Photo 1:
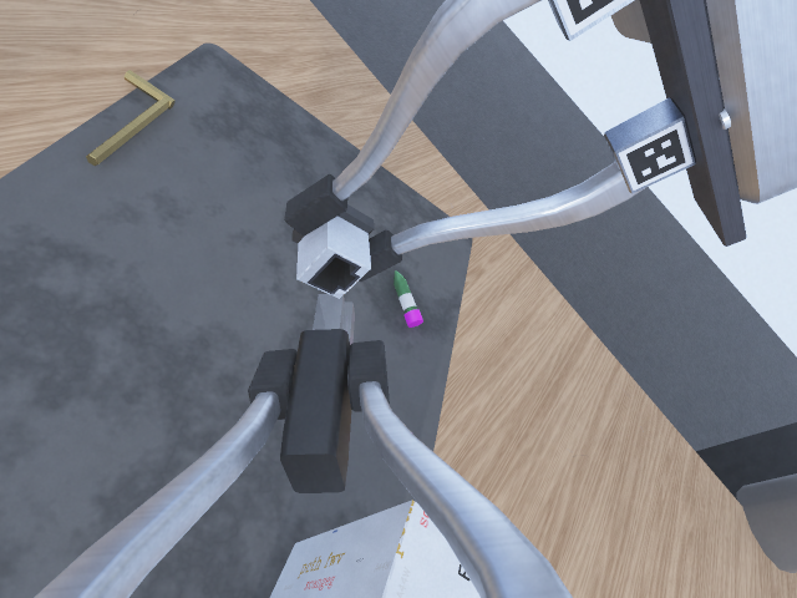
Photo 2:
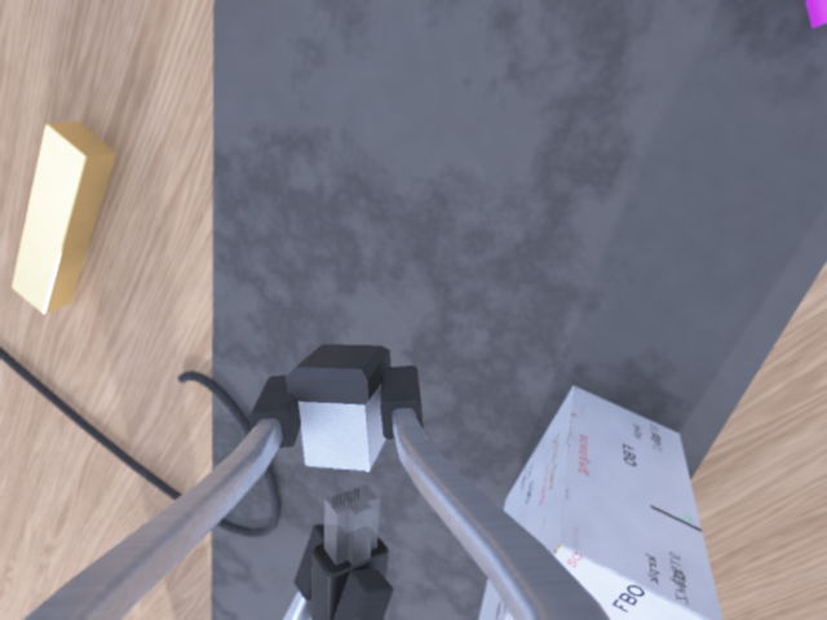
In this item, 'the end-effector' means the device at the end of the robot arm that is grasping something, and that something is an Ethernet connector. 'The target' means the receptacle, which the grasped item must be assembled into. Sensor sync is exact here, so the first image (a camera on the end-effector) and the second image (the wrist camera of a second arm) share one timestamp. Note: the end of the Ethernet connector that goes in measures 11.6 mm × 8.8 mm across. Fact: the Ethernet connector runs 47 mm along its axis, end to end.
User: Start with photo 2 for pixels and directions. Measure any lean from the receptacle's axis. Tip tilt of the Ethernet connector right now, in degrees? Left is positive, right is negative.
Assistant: -6°
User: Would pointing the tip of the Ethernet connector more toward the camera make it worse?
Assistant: Yes
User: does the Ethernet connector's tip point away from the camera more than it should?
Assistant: no
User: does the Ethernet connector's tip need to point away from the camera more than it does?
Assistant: yes
